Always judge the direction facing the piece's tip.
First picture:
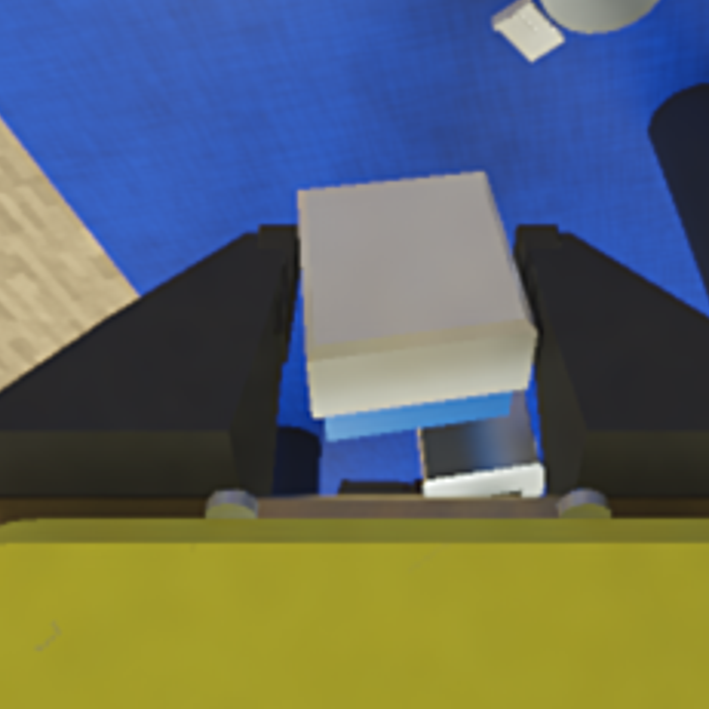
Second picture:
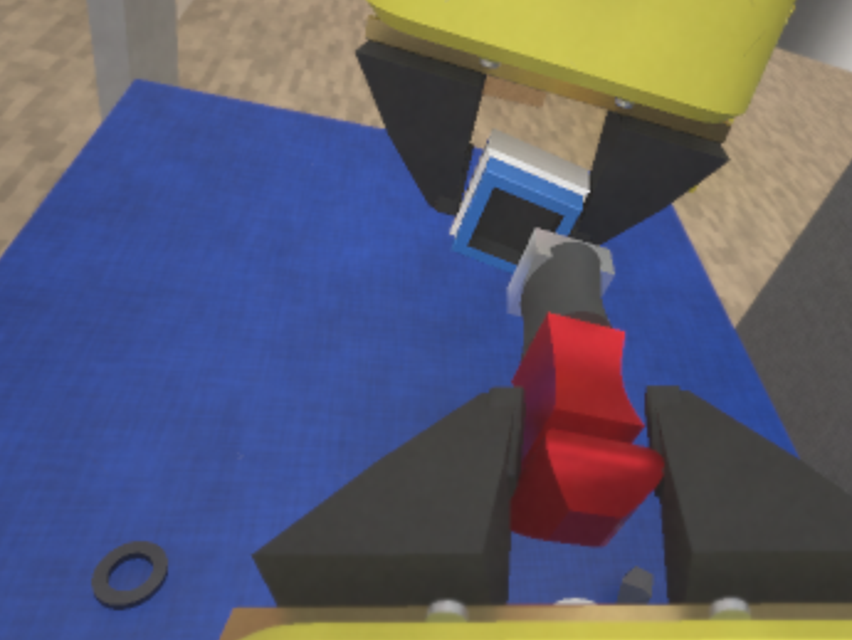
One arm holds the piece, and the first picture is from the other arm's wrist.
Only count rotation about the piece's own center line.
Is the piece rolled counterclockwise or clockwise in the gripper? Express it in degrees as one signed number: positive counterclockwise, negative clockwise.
24

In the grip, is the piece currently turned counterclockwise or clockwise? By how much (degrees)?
24° counterclockwise

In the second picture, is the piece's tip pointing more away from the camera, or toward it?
away
